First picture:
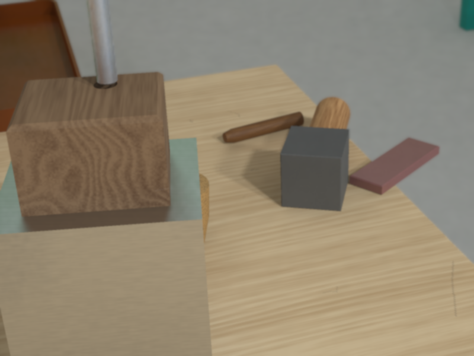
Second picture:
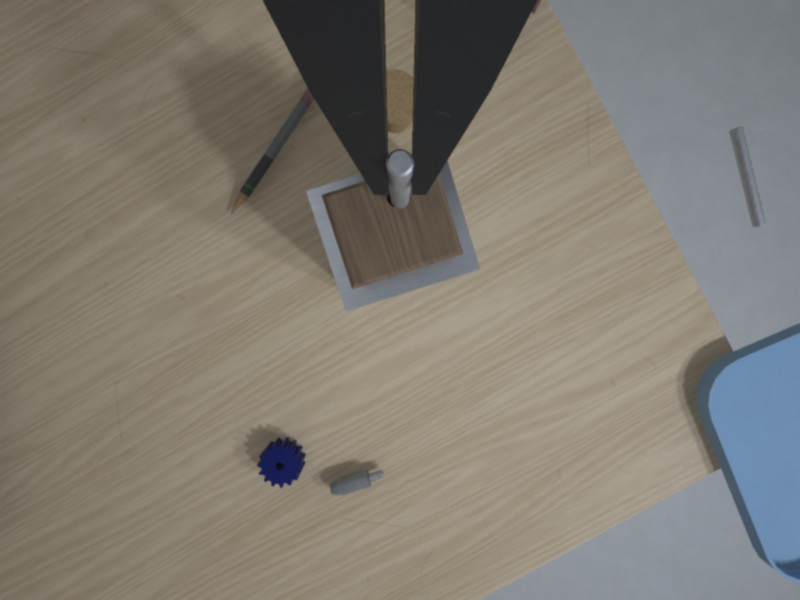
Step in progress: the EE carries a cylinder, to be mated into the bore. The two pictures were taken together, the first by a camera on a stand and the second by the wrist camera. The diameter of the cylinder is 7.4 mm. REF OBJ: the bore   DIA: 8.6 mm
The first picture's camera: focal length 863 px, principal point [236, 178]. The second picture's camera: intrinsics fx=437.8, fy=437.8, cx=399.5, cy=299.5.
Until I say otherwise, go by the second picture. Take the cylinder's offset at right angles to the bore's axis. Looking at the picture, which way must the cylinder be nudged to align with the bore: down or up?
Up

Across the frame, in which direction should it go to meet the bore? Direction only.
left

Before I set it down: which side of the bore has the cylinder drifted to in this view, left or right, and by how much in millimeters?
Right, 1.4 millimeters

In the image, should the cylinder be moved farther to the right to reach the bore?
No
